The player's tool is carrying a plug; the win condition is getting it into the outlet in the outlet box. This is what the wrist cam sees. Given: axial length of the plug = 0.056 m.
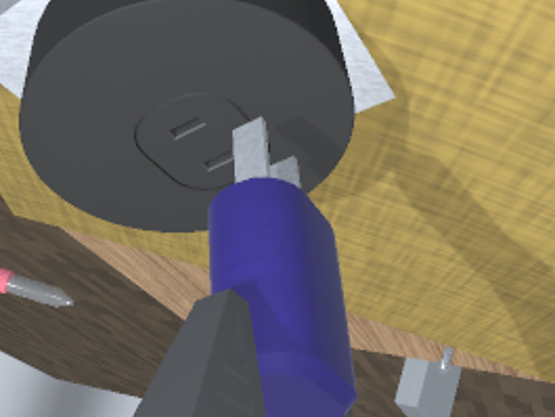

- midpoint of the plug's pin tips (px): (265, 143)
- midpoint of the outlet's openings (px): (203, 144)
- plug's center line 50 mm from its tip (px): (286, 371)
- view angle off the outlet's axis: 46°
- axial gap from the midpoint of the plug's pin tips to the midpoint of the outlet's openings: 9.9 mm
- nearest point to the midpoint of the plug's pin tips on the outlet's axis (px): (205, 179)
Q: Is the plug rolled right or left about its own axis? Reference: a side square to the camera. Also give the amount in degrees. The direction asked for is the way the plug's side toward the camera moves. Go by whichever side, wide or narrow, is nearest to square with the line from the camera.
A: left, 26°
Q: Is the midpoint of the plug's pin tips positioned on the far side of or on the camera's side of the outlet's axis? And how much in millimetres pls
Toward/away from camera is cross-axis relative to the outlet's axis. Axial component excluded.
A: camera's side, 9.0 mm
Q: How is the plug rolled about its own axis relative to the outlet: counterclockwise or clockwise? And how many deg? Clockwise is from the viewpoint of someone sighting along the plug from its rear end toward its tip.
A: 0°
